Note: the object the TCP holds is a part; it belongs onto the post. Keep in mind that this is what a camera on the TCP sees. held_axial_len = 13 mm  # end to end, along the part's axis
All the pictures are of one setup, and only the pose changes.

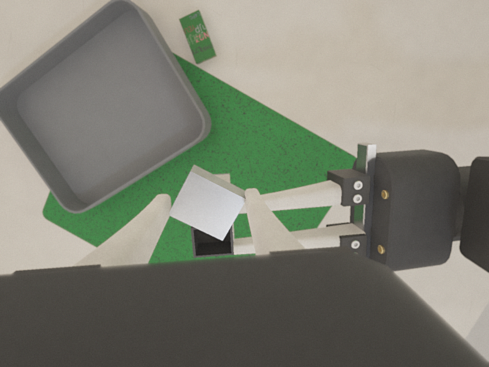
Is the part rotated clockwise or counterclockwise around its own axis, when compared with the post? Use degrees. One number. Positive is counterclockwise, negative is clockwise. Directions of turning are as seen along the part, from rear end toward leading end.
-32
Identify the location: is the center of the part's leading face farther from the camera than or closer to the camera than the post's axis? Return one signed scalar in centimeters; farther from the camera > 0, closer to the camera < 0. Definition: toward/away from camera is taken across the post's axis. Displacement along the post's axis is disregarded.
-2.67
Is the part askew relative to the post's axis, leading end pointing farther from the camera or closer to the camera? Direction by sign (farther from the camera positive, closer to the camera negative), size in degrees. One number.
-3
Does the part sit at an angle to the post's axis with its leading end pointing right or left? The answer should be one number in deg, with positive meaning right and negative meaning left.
1
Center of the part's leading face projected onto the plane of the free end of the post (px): [209, 193]

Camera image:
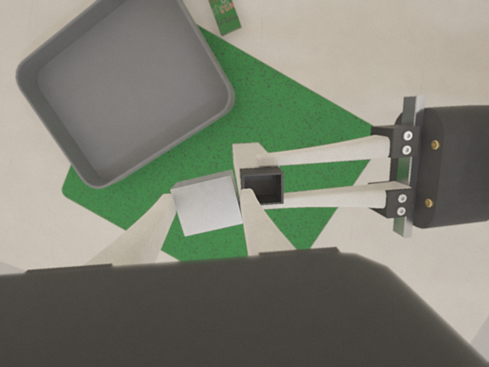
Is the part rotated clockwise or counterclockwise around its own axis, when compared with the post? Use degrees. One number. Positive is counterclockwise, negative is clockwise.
11
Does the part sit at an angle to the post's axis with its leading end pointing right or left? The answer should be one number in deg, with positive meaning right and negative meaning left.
4
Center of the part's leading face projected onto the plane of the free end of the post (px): [211, 192]
